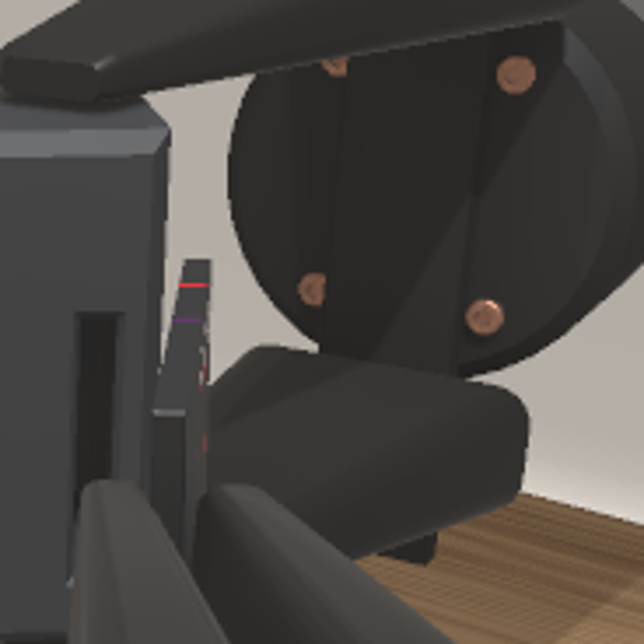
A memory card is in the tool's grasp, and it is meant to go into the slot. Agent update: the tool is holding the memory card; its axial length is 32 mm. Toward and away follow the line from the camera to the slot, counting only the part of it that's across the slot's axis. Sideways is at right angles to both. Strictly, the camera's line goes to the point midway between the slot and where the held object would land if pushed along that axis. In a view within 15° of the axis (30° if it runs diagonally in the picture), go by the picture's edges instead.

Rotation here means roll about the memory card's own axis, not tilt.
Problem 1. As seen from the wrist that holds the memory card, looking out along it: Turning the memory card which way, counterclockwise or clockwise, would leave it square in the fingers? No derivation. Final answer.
clockwise
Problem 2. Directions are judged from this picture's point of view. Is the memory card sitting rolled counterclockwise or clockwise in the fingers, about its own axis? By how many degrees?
counterclockwise, 5°
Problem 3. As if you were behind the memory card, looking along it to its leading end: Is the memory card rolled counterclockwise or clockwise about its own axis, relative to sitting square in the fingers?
counterclockwise
